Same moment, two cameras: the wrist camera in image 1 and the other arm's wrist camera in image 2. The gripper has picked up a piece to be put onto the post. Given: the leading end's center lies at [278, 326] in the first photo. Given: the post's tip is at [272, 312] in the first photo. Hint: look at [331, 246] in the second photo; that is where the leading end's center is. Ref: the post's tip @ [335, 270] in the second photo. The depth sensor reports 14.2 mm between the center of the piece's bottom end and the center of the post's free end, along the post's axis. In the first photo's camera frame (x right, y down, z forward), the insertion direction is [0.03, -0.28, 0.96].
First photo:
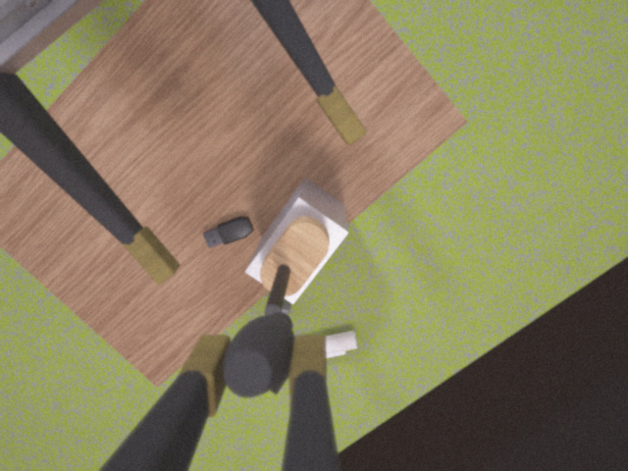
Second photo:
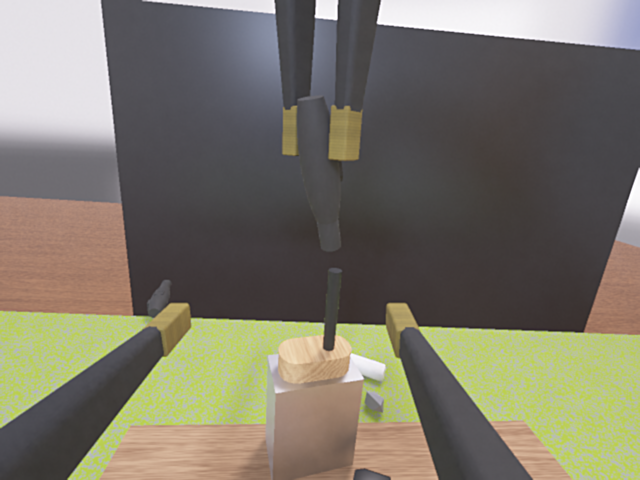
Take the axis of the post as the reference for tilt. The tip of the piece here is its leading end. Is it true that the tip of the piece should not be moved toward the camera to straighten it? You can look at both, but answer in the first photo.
No
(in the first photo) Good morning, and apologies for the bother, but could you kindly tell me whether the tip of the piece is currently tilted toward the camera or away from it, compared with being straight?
Away
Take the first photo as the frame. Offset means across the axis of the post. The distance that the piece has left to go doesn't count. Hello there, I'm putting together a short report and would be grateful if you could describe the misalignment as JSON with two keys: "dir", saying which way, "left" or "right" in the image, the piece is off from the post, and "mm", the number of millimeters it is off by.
{"dir": "right", "mm": 4.0}
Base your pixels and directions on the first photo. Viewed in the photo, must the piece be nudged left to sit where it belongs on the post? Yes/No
Yes
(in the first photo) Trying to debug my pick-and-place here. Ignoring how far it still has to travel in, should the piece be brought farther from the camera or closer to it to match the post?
Farther
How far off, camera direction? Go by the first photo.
1.4 mm too close to the camera.
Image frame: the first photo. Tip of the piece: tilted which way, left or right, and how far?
4° to the right
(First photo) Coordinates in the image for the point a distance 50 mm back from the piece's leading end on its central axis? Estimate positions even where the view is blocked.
[263, 349]
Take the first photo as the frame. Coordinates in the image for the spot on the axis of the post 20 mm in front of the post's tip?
[267, 333]
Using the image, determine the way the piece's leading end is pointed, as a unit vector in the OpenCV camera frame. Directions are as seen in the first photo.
[0.02, 0.04, 1.00]
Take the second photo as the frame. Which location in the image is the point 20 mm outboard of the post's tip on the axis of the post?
[338, 238]
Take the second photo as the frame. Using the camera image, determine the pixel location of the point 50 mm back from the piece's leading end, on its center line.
[319, 164]
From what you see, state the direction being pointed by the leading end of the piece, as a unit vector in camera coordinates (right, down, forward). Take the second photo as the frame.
[0.13, 0.86, 0.50]
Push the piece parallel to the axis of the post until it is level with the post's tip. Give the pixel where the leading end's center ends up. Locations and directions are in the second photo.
[329, 268]
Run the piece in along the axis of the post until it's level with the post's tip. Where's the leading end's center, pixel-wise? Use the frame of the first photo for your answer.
[282, 311]
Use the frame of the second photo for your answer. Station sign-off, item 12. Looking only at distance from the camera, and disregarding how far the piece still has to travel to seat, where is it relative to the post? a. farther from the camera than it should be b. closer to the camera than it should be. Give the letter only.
a
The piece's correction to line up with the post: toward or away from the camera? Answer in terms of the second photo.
Toward
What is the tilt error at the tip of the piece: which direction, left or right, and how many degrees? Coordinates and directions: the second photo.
Right, 11°
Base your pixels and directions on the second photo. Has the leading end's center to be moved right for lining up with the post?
Yes
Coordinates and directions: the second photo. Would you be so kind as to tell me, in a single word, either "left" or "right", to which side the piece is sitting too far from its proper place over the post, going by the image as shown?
left
